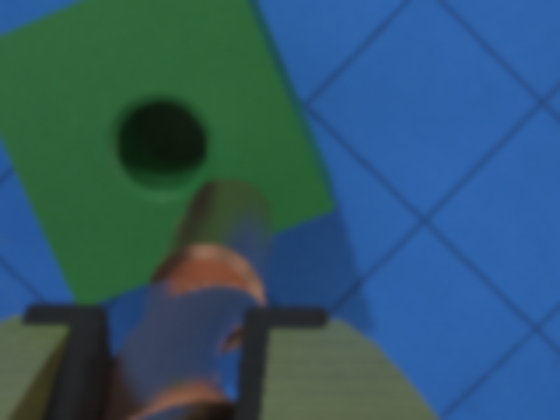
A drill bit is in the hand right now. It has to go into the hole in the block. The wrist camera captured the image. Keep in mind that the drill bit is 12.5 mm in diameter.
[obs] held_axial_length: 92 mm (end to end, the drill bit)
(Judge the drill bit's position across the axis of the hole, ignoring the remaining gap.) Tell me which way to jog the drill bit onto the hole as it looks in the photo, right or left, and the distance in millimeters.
Left, 10.6 millimeters
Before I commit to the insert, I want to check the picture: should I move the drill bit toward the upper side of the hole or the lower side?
Move it toward the upper side in the picture.
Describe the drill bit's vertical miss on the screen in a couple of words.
Too far down
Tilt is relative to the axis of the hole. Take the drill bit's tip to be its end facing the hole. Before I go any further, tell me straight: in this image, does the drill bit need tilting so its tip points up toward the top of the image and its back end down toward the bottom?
Yes
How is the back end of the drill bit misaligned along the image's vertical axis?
Tilted up
